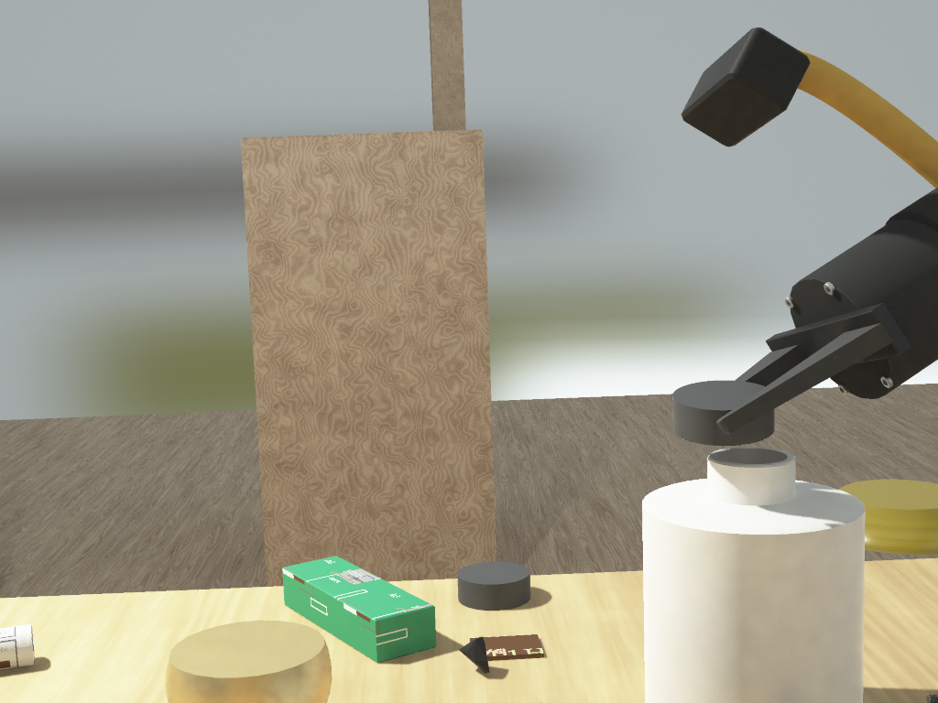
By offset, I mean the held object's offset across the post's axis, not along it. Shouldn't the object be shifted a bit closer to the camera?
No
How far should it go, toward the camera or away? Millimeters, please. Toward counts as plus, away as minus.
-2.9 mm
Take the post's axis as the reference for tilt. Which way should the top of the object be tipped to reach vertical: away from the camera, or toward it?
away
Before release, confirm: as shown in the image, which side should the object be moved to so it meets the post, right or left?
Right
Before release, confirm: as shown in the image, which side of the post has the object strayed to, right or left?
Left
